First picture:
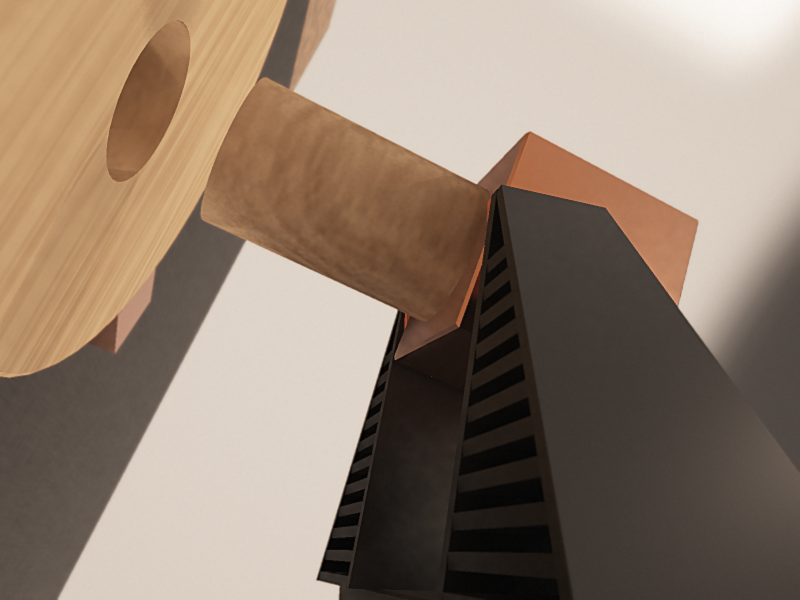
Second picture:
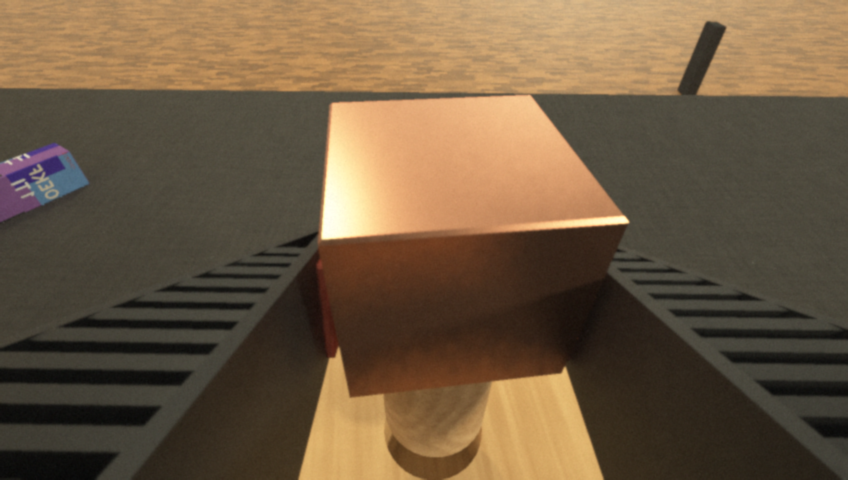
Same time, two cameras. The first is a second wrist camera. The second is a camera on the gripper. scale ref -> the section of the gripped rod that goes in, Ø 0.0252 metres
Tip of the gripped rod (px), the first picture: [235, 150]
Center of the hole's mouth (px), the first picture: [151, 104]
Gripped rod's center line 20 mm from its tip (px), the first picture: [347, 204]
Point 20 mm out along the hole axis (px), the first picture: [267, 159]
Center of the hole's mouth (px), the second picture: [432, 427]
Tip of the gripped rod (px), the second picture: [434, 405]
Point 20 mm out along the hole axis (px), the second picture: [434, 391]
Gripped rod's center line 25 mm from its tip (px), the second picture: [438, 349]
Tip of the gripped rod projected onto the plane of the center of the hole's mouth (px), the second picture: [433, 430]
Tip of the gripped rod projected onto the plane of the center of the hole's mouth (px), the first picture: [148, 108]

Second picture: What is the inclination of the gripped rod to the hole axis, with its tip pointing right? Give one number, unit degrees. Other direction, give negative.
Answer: 0

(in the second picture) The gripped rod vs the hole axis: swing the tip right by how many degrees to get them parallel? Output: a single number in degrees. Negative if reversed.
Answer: 0

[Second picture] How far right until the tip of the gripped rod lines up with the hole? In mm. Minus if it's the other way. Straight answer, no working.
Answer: 0

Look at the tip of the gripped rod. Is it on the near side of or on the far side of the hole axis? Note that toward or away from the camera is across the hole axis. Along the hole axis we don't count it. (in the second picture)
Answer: Near side

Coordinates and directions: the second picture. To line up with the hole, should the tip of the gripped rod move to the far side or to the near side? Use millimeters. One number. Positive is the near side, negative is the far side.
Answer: -1

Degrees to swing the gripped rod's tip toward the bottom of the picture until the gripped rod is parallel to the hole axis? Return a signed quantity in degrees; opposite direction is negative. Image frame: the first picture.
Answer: 0

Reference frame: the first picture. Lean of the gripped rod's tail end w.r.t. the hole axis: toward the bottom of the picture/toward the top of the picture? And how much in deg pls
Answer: 0°

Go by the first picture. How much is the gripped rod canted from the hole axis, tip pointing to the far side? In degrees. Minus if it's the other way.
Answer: 0
